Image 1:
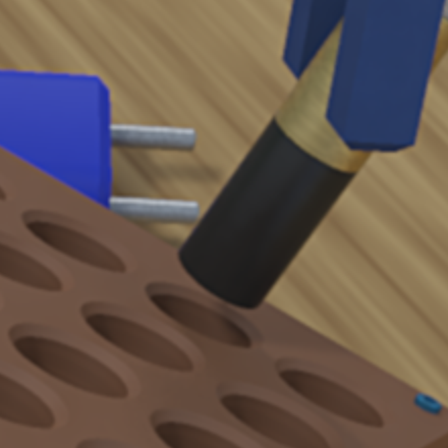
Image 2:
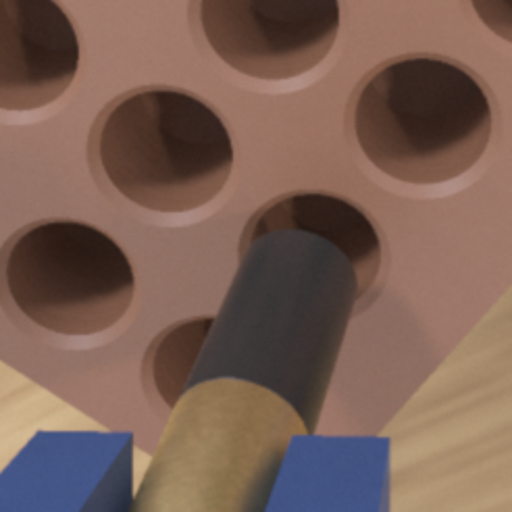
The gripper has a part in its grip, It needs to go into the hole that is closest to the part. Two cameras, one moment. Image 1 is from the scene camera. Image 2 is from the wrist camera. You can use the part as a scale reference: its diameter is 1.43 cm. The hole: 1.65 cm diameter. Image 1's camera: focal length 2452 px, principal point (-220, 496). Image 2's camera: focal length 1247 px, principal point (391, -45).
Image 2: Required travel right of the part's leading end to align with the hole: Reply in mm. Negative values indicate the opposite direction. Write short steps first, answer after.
Leading end at (299, 277), hole at (314, 258)
Gap along the axis ≈ 6.0 mm
Pushed straight in, it lands at (305, 251)
Its miss has a component of 10.0 px left
Scale that way ≈ 8.1 px/mm
Offset = 10.0 / 8.1 = 1.2 mm
Final answer: +1.2
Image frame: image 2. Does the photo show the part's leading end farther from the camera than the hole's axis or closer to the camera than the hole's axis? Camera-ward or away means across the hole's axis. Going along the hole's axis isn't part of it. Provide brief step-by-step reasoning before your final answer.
Image 2: leading end at (299, 277), hole at (314, 258)
Image 1: leading end at (217, 279), hole at (204, 314)
Let g be the gap along the axis, d the offset away from image 2's camera, and s the offset to the right in image 2
s ≈ -1.2 mm
In image 2 it looks 2.5 mm out along the axis: 0.52 g + 0.85 d + 0.01 s = 2.5
In image 1 it looks 5.3 mm out along the axis: 0.96 g + 0.04 d + 0.29 s = 5.3
Solving: g = 5.9 mm, d = -0.7 mm
Final answer: closer
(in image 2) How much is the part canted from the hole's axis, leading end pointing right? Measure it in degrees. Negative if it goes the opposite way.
+5
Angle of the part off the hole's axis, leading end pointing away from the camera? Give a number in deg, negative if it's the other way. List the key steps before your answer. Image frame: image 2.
Leading end at (299, 277)
30 mm back along its center line: (225, 472)
If it were straight, that would be at (259, 446)
The difference has a component of 36.2 px farther from the camera
At about 8.62 px/mm, that's 36.2 / 8.62 = 4.2 mm
Its tail end leans asin(4.2 / 30) = 8° that way, so its leading end points closer to the camera
Final answer: -8
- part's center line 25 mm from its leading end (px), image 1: (317, 141)
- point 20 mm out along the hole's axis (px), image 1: (265, 193)
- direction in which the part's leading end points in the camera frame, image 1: [-0.47, 0.73, 0.50]
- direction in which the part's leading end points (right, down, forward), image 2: [0.17, -0.40, 0.90]
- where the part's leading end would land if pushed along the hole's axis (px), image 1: (199, 315)
